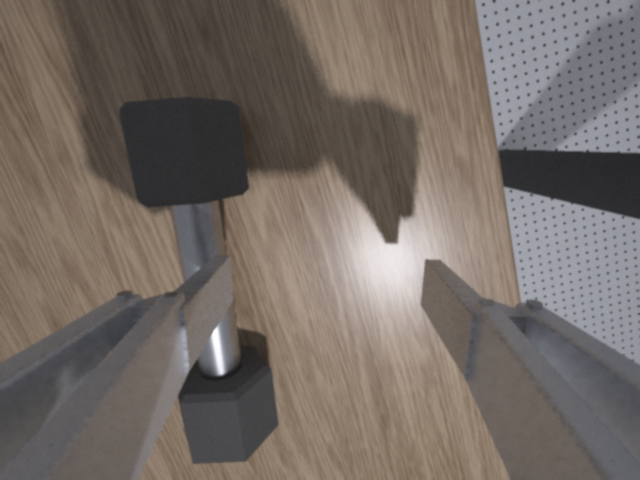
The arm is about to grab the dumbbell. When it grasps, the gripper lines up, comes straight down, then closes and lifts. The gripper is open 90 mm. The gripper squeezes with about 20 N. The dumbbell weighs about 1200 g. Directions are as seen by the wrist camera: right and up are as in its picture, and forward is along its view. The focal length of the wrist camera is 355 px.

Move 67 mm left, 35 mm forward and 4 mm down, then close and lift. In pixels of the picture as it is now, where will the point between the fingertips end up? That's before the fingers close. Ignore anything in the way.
[208, 281]

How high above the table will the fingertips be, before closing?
18 mm

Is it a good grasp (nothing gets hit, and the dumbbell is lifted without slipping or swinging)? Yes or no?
Yes

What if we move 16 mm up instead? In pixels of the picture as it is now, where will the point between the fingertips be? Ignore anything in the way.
[326, 247]

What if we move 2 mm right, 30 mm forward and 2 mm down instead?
[328, 277]

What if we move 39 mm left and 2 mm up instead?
[243, 275]

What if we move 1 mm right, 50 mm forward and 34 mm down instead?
[326, 326]

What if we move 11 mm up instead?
[327, 257]

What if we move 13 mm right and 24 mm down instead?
[355, 331]

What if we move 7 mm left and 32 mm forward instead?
[313, 274]
